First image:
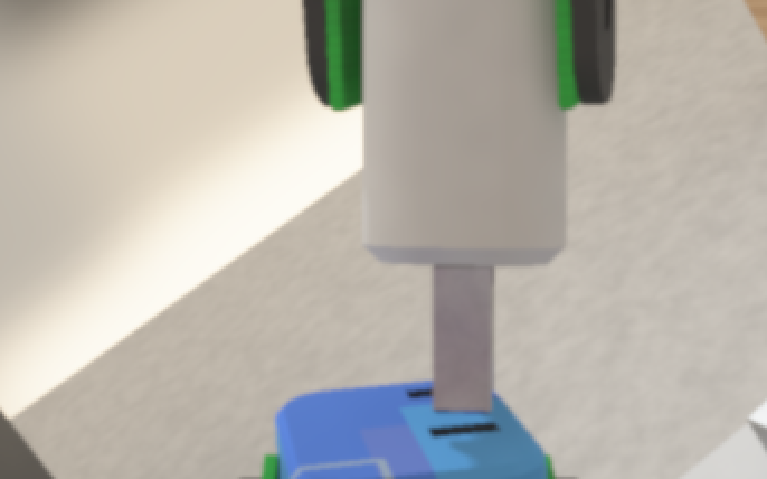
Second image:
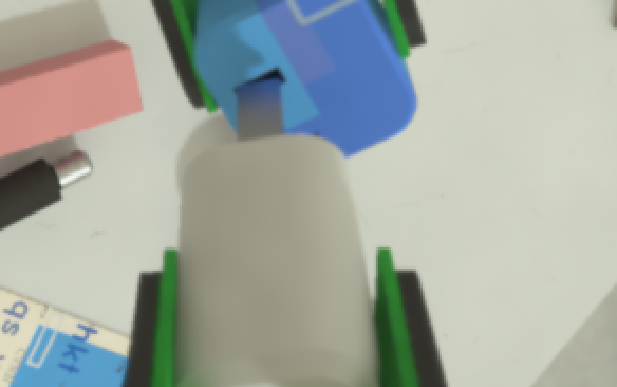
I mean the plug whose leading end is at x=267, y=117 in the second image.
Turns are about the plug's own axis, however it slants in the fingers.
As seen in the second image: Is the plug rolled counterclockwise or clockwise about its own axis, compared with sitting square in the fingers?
counterclockwise
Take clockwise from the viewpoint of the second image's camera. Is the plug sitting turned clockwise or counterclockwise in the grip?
counterclockwise
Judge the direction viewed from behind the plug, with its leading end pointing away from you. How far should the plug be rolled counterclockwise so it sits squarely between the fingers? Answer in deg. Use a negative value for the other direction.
-12.0
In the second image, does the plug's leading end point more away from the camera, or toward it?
away
